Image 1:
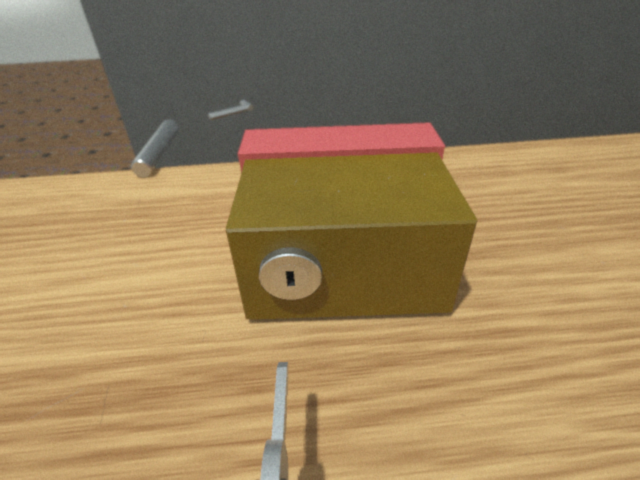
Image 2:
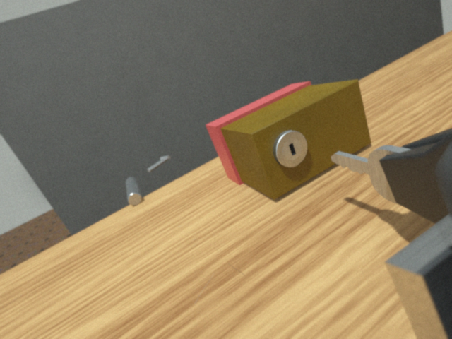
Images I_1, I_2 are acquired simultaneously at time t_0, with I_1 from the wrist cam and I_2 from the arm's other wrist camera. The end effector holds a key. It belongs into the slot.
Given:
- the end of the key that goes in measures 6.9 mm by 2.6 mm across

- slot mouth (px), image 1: (290, 278)
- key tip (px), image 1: (283, 363)
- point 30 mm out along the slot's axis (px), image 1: (286, 352)
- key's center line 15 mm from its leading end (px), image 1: (280, 419)
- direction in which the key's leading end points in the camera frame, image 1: [-0.01, -0.67, 0.75]
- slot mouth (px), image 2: (292, 149)
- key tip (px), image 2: (333, 157)
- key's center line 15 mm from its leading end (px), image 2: (359, 165)
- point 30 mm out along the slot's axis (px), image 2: (328, 157)
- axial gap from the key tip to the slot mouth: 34.2 mm
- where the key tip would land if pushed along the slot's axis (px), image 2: (291, 148)
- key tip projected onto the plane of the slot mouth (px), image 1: (288, 276)
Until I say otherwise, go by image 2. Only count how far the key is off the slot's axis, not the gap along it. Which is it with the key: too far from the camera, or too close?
Too close to the camera, 1.0 mm.
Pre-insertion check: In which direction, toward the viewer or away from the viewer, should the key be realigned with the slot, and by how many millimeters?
Away from the viewer, 1.0 mm
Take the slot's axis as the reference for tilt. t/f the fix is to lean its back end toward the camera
true
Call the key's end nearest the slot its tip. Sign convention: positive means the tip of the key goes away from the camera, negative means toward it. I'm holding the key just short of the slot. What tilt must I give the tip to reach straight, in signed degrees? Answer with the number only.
2
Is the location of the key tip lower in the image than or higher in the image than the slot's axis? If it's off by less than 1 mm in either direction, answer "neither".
neither
